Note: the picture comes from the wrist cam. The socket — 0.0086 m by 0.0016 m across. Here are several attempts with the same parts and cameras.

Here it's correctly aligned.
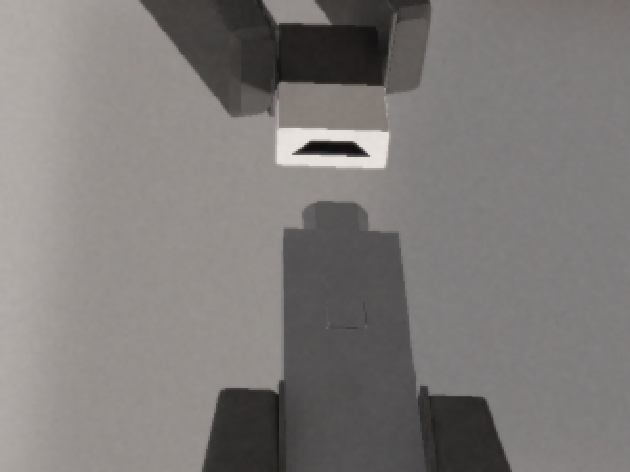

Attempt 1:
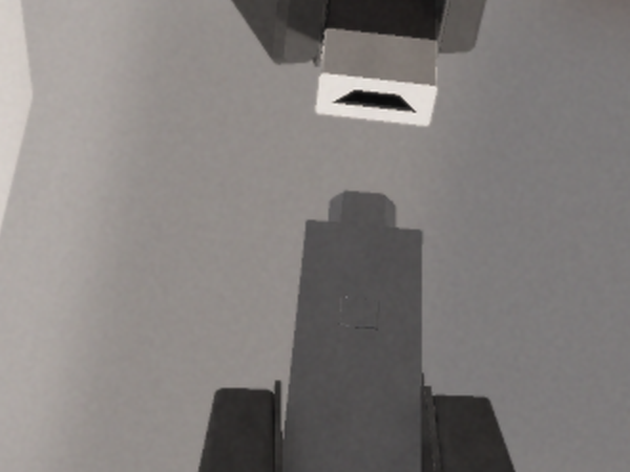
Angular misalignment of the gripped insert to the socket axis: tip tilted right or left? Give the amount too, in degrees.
0.2° right
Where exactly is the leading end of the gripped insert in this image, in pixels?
(363, 195)

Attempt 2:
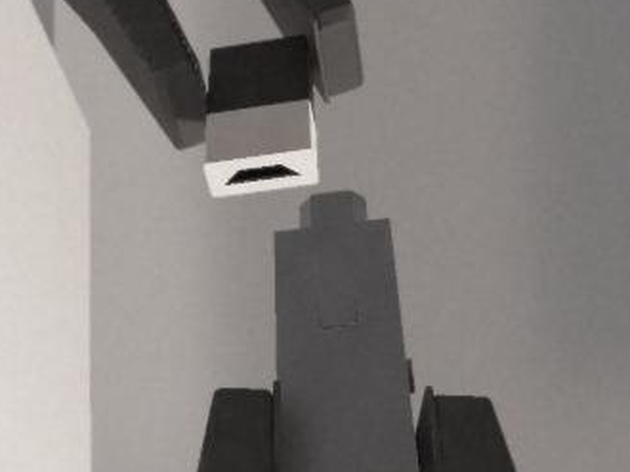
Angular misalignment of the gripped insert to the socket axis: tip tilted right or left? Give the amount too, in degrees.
0.3° left
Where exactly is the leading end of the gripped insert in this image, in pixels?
(331, 195)

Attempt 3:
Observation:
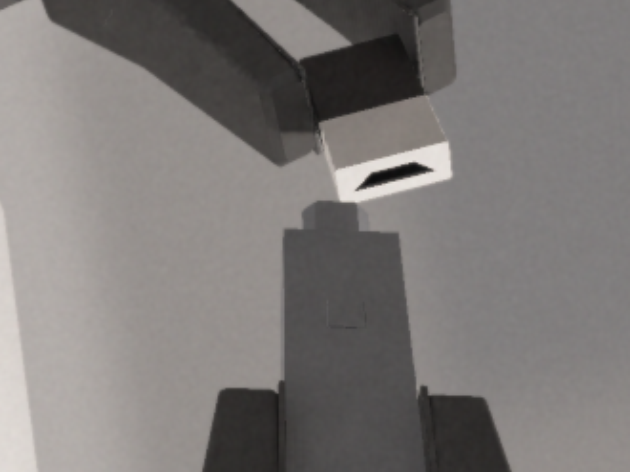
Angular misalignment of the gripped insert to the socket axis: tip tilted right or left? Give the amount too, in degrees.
9.0° right
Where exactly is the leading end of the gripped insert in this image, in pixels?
(335, 204)
